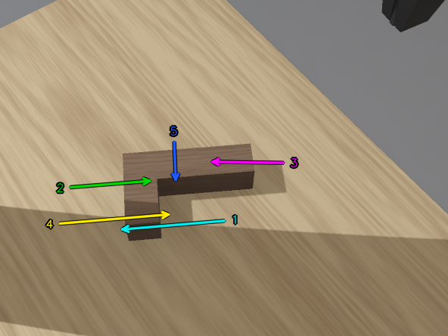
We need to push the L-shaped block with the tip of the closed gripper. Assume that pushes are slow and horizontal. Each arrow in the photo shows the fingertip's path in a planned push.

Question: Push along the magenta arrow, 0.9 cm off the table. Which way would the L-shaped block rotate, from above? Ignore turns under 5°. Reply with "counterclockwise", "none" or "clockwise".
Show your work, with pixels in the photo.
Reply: The push goes from [283, 162] to [212, 161].
In the photo, it goes mostly left.
The center of mass is at [176, 181].
The push's line passes above the center of mass.
Pushing left, above the center of mass, turns it counterclockwise.
Answer: counterclockwise
